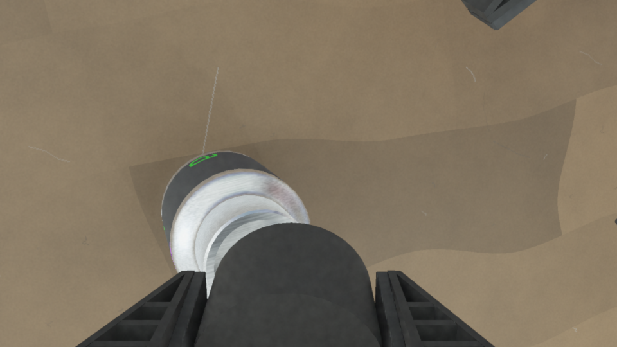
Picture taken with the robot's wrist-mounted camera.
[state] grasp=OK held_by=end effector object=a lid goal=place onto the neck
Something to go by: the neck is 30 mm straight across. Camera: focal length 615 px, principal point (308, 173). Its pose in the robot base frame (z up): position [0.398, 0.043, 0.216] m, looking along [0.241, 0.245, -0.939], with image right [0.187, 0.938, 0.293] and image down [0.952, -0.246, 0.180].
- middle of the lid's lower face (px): (292, 294)
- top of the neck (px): (260, 265)
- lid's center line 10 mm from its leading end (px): (290, 320)
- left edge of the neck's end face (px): (205, 270)
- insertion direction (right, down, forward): [-0.29, -0.18, 0.94]
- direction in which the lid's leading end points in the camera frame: [0.00, -0.33, 0.94]
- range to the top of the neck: 16.5 cm
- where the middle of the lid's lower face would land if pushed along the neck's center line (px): (262, 254)
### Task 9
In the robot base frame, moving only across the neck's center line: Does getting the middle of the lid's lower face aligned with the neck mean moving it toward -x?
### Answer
no
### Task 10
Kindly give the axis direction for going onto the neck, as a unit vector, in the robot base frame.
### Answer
[0.00, 0.00, -1.00]
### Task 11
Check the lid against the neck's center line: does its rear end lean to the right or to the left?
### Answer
left
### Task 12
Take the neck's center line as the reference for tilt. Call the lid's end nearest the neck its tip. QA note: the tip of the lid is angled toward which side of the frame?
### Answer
Right
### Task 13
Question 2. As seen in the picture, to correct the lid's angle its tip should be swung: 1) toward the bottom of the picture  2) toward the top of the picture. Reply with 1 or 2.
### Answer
1
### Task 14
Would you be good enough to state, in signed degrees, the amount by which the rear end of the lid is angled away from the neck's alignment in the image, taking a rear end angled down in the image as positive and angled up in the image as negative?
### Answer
+8.4°
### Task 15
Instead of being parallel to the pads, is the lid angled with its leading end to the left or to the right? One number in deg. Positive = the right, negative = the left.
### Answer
0.0
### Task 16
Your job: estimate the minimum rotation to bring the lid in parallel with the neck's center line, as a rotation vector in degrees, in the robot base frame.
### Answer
[-18, -5, 0]
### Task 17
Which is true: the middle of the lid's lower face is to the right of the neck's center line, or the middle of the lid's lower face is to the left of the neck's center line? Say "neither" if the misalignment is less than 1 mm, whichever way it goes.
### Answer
neither
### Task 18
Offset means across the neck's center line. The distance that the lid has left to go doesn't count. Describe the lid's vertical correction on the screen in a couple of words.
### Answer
Move it down
